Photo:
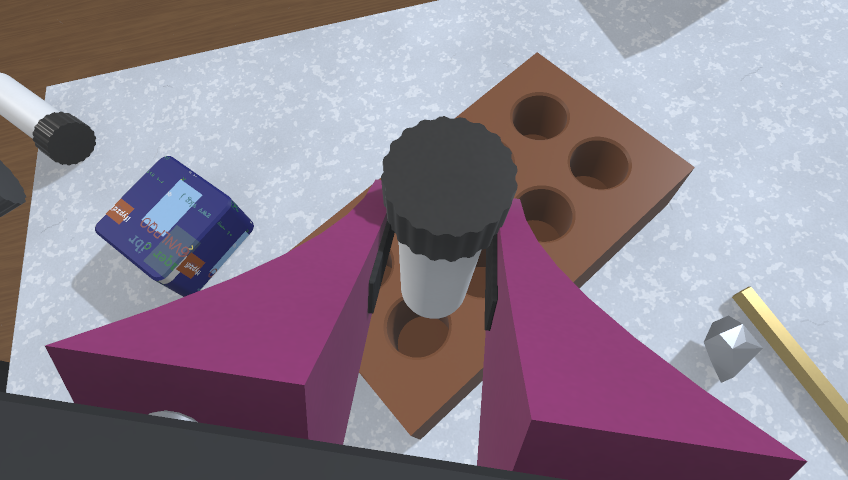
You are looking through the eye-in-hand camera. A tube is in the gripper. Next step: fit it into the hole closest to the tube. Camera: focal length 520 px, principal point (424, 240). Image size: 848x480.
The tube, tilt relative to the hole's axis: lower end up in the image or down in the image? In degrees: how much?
up, 1.0°
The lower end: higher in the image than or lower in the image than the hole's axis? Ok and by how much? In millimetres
higher, 2 mm
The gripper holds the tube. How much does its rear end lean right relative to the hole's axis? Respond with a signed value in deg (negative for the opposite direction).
6.8
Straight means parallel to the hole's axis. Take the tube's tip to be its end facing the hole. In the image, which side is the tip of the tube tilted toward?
Left
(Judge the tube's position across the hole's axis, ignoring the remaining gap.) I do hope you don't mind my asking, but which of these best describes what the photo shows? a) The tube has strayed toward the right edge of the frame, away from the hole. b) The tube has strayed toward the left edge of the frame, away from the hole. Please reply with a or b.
a
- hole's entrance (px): (417, 325)
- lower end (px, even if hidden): (433, 287)
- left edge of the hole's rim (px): (386, 326)
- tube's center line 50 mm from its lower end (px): (446, 195)
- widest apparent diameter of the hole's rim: 63 px
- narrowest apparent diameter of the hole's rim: 61 px
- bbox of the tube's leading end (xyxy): [404, 260, 462, 316]
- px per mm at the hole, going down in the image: 3.2
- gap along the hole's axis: 32 mm
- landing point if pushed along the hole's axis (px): (441, 319)
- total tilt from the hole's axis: 6.8°
